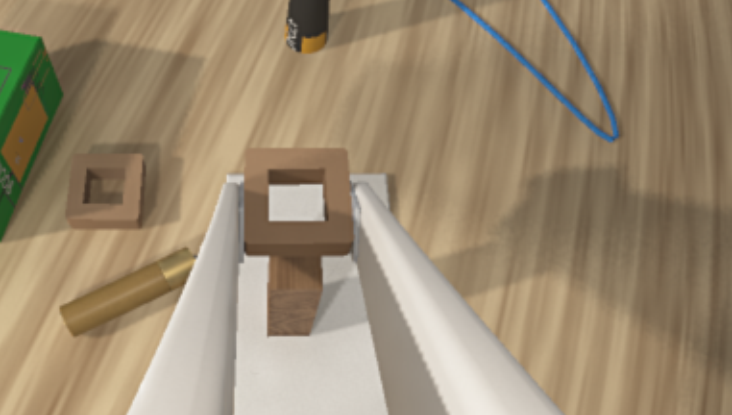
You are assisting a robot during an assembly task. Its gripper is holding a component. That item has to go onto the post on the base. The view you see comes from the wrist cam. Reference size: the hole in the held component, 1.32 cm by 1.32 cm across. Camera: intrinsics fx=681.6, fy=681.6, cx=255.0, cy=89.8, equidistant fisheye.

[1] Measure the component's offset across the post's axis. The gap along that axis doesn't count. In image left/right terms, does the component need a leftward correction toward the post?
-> No

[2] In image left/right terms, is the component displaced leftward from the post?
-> Yes

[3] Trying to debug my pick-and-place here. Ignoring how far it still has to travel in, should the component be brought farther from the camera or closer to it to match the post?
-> Closer

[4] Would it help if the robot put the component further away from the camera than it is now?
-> No

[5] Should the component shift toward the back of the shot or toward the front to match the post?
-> Toward the front
